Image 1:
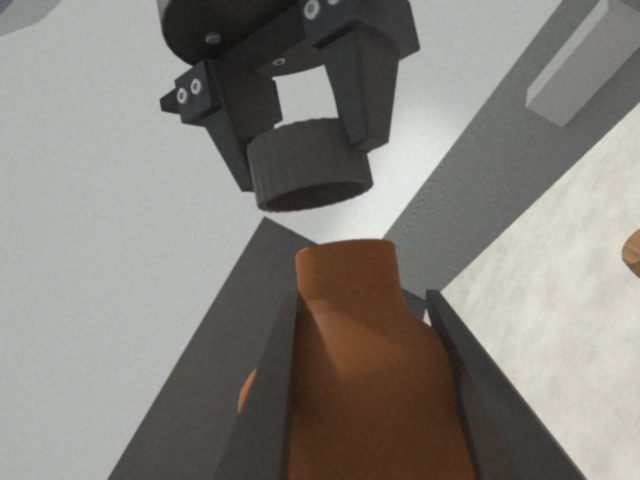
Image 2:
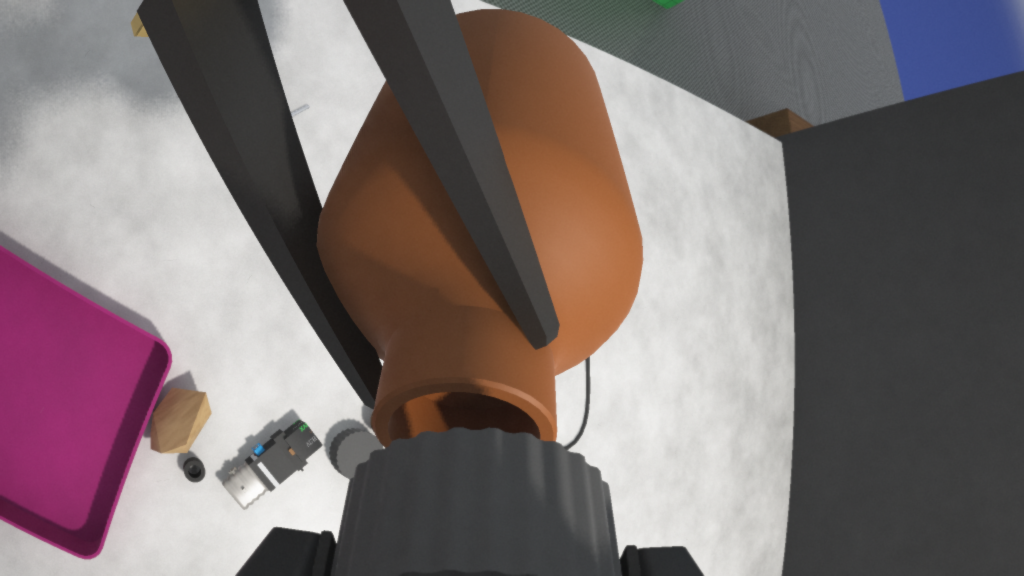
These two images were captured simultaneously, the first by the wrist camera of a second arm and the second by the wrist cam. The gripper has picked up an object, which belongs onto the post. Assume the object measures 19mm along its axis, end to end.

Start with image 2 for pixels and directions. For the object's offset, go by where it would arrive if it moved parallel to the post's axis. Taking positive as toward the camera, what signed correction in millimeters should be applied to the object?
-8 mm
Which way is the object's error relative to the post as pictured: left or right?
Right
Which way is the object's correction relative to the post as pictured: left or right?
Left
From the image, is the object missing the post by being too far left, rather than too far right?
No
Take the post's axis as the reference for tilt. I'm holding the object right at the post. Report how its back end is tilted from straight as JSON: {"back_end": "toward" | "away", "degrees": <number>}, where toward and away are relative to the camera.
{"back_end": "toward", "degrees": 7}
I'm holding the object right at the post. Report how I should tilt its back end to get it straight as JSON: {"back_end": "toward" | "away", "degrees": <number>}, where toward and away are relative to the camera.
{"back_end": "away", "degrees": 7}
